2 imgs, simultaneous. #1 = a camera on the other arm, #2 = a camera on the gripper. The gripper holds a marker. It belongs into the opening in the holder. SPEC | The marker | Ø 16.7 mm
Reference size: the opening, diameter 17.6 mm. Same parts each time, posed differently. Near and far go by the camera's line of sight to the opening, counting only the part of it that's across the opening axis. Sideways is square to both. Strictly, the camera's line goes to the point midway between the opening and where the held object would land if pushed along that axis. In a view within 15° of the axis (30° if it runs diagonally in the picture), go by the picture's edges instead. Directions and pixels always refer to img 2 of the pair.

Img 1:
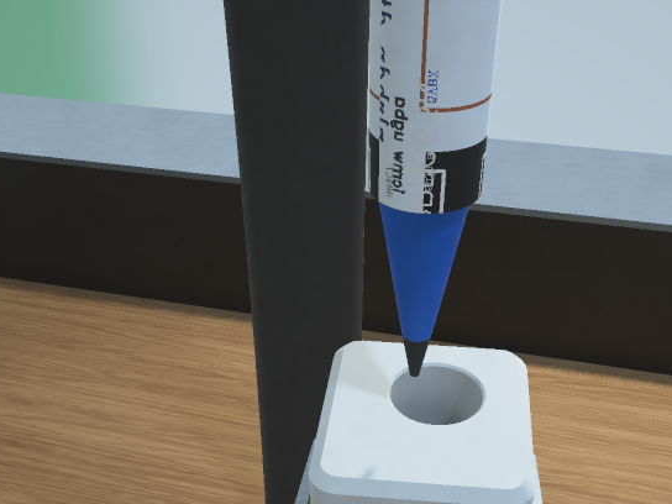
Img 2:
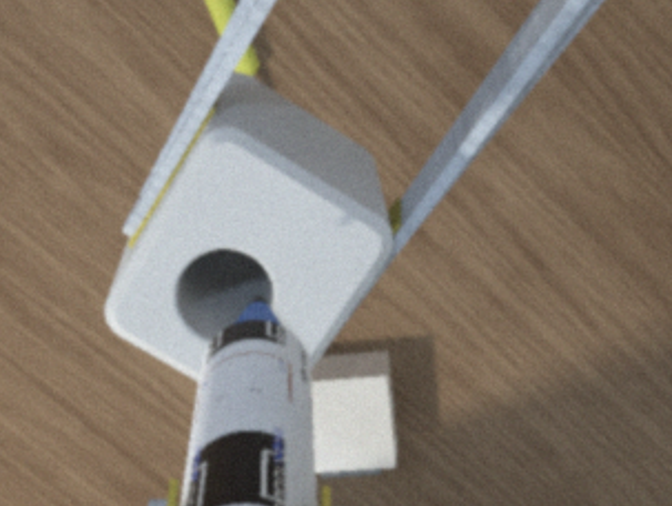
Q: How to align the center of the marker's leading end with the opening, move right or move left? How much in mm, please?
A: left, 6.1 mm
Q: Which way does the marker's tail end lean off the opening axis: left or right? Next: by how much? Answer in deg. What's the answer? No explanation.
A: 0 deg
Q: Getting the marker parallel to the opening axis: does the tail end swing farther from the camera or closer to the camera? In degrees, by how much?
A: 0 deg
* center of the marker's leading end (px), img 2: [259, 300]
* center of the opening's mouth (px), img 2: [225, 297]
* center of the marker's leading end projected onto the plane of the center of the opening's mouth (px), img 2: [260, 286]
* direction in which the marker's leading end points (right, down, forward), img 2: [0.05, -0.45, 0.89]

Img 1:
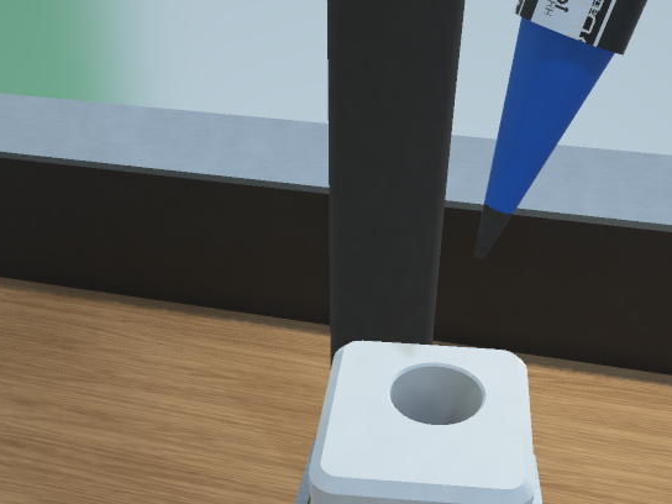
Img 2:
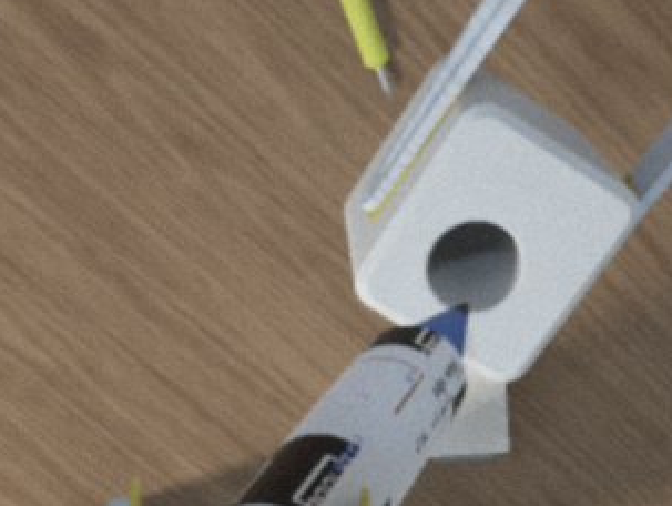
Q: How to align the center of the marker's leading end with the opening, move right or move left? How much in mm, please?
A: right, 4.1 mm
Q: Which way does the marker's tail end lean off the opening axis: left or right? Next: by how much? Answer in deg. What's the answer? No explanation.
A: left, 18 deg
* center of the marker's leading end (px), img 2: [464, 307]
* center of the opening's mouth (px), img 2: [474, 267]
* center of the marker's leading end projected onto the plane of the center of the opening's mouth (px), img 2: [447, 259]
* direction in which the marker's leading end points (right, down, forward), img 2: [0.38, -0.43, 0.82]

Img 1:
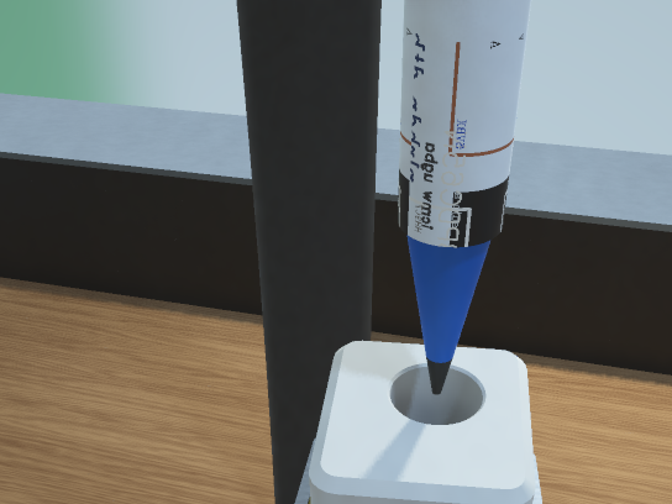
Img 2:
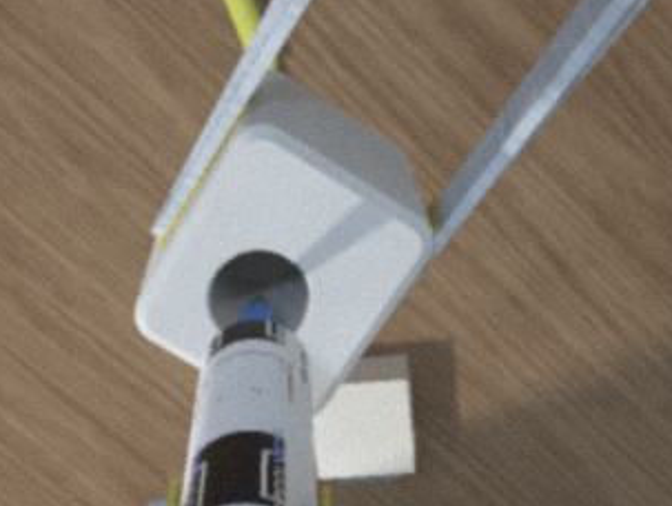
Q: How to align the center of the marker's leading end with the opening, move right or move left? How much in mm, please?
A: 0.0 mm
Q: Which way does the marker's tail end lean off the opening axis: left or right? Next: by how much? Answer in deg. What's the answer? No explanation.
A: 0 deg
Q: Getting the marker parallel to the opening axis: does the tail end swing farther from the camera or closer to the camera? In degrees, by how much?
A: 0 deg
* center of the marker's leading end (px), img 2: [259, 300]
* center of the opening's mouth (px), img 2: [259, 300]
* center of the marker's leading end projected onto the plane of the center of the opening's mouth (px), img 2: [259, 299]
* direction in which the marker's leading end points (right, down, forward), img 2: [0.05, -0.45, 0.89]
